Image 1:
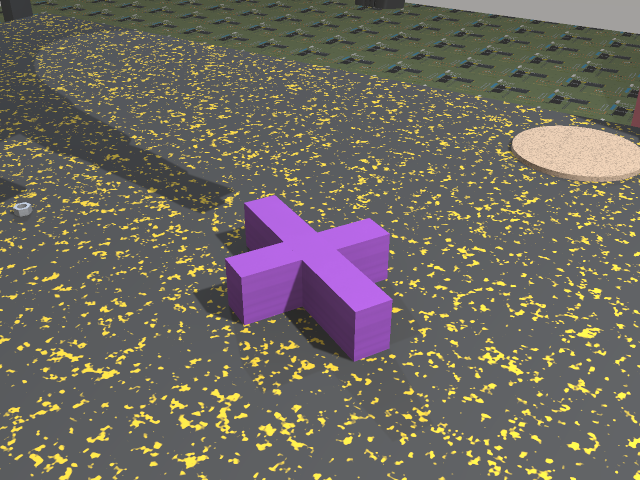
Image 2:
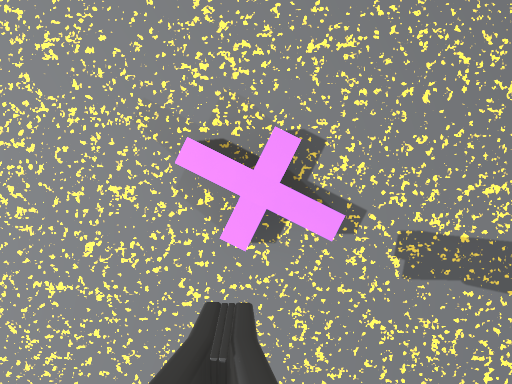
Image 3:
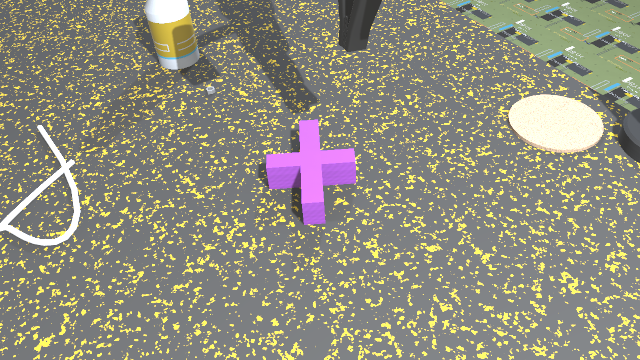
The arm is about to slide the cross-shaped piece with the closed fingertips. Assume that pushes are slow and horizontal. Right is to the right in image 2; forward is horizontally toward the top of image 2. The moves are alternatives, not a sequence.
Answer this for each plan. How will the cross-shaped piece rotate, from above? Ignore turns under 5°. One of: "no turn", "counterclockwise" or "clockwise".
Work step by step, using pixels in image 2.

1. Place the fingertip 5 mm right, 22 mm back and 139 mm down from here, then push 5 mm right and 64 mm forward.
Center of mass: (260, 188)
Path: (252, 271) to (258, 189)
Looking along the push, its line passes 1 mm left of the center of mass.
The fingertip meets that side 68° from head-on, so it slides along it, and the force ends up left of the center of mass.
That turns it clockwise.
Answer: clockwise

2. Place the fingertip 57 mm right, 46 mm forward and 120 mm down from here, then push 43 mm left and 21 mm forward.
Center of mass: (260, 188)
Path: (324, 184) to (264, 153)
Looking along the push, its line passes 24 mm right of the center of mass.
Pushing on the right turns it counterclockwise.
Answer: counterclockwise

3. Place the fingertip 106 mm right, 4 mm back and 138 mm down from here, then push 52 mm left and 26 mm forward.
Center of mass: (260, 188)
Path: (383, 249) to (315, 215)
The line of the push goes through the center of mass.
That leaves almost no lever to turn it.
Answer: no turn

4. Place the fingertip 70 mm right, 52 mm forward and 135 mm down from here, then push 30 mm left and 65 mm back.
Center of mass: (260, 188)
Path: (338, 175) to (297, 261)
Looking along the push, its line passes 49 mm left of the center of mass.
Pushing on the left turns it clockwise.
Answer: clockwise

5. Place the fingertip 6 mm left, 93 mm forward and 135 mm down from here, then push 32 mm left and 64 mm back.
Center of mass: (260, 188)
Path: (236, 120) to (194, 206)
Looking along the push, its line passes 38 mm right of the center of mass.
Pushing on the right turns it counterclockwise.
Answer: counterclockwise

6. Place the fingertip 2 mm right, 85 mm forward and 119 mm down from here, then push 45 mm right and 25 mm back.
Center of mass: (260, 188)
Path: (247, 129) to (311, 164)
Looking along the push, its line passes 32 mm left of the center of mass.
Pushing on the left turns it clockwise.
Answer: clockwise
